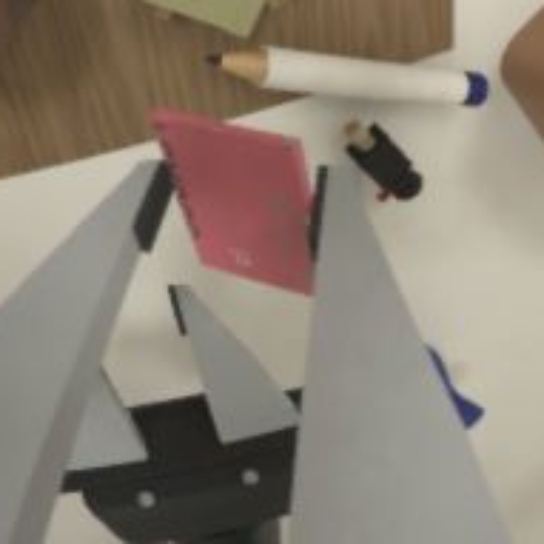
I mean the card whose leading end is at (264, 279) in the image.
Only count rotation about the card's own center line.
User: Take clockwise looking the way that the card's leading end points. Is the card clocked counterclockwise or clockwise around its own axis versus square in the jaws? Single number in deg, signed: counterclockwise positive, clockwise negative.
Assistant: -20

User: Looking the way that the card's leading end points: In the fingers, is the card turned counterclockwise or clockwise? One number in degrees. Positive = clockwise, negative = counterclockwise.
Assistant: 20

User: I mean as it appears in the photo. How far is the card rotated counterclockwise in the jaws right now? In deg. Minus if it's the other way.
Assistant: -20
